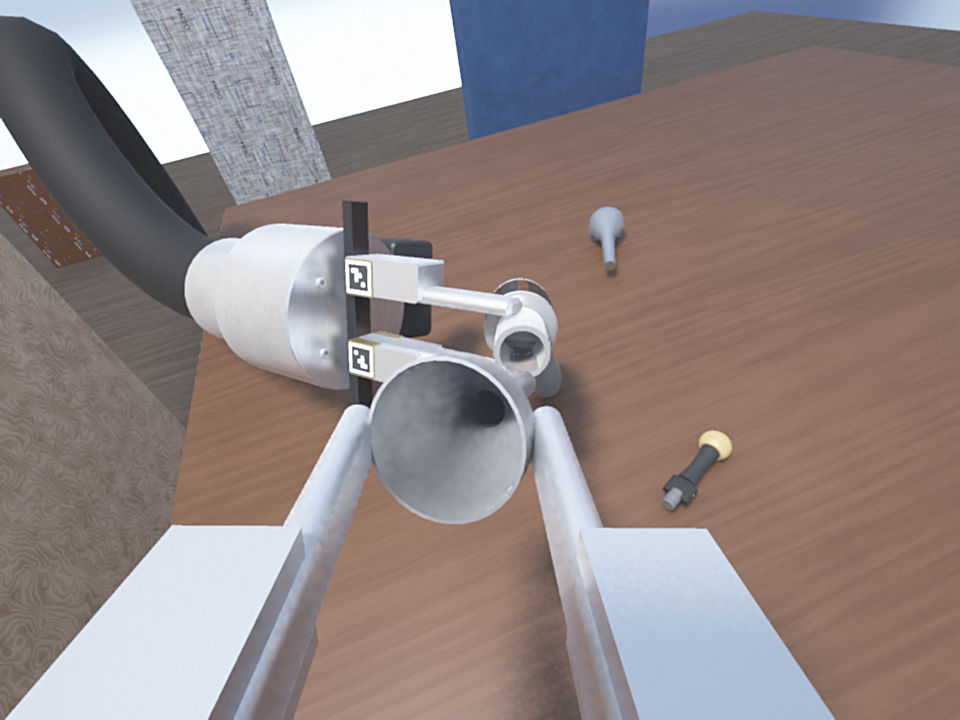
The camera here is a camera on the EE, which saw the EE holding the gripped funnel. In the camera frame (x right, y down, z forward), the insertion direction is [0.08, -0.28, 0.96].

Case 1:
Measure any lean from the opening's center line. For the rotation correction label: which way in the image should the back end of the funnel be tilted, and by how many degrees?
Right, 12.5°
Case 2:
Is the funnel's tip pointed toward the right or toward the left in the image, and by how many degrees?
Toward the right, 12.5°
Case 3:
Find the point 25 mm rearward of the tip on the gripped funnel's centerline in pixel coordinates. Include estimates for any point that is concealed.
[505, 395]
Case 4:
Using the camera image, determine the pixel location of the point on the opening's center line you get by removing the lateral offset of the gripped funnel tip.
[522, 361]
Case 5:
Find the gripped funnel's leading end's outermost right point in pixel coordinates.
[535, 383]
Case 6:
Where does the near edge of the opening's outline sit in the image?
[520, 330]
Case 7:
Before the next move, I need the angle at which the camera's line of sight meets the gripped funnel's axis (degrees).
15.1 degrees
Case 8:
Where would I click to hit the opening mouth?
[522, 352]
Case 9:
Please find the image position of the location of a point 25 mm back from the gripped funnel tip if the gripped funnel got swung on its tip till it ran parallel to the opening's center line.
[524, 410]
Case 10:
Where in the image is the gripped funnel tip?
[522, 383]
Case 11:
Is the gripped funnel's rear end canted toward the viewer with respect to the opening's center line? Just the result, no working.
Yes
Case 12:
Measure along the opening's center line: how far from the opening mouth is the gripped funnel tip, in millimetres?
10.3 mm
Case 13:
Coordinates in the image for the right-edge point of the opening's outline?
[545, 351]
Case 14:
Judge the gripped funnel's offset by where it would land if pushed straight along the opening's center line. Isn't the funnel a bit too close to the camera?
No
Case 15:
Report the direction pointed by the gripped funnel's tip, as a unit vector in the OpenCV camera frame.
[0.31, -0.09, 0.95]
